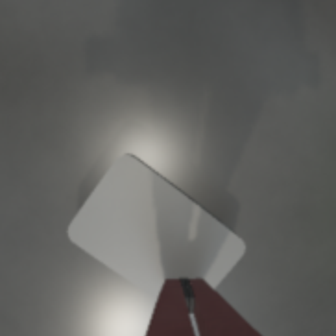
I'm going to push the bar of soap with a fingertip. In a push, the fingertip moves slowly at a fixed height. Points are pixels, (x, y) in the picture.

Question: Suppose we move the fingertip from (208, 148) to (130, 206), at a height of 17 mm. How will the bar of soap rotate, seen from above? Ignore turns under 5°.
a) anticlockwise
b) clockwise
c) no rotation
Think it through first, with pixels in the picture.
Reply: In the picture, it goes mostly left.
The center of mass is at (157, 234).
The push's line passes above the center of mass.
Pushing left, above the center of mass, turns it counterclockwise.
Answer: a
